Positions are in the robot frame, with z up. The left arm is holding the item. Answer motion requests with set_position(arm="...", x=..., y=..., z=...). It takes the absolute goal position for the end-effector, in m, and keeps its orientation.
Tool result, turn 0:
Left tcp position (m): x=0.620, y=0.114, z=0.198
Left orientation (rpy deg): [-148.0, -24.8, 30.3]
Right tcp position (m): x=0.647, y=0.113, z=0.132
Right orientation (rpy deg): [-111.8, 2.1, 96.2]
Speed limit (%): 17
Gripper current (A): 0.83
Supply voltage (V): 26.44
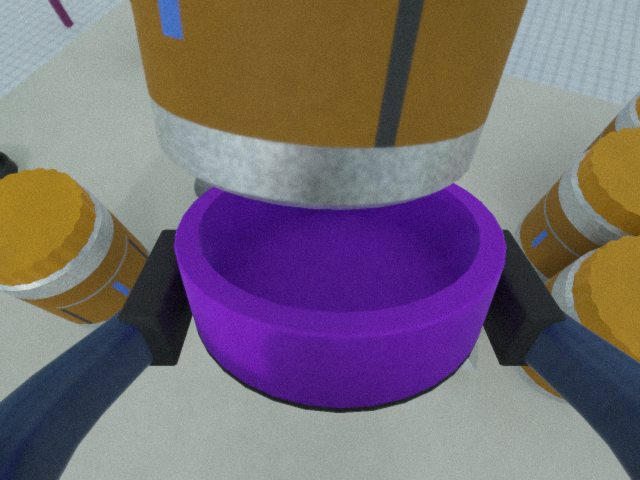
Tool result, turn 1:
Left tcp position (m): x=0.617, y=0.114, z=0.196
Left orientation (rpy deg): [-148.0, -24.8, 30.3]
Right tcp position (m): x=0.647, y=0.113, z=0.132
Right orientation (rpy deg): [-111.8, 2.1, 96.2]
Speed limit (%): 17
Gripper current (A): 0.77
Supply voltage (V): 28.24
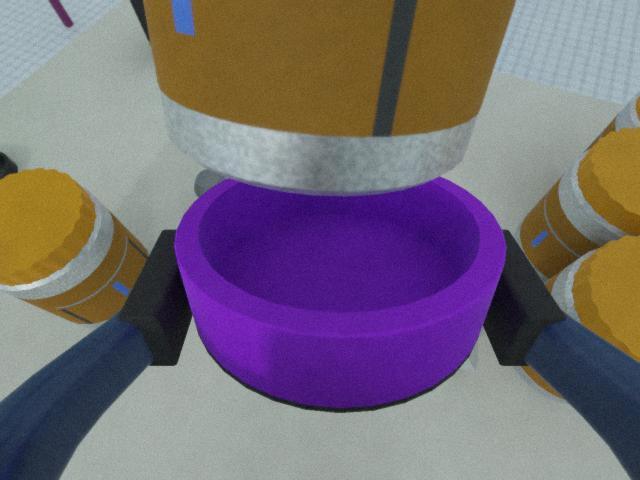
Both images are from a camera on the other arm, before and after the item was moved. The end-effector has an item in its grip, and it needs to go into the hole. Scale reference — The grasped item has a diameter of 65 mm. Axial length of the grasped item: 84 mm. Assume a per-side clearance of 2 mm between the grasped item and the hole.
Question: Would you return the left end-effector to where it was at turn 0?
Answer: set_position(arm="left", x=0.620, y=0.114, z=0.198)

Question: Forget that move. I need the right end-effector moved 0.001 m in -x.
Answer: set_position(arm="right", x=0.646, y=0.113, z=0.132)
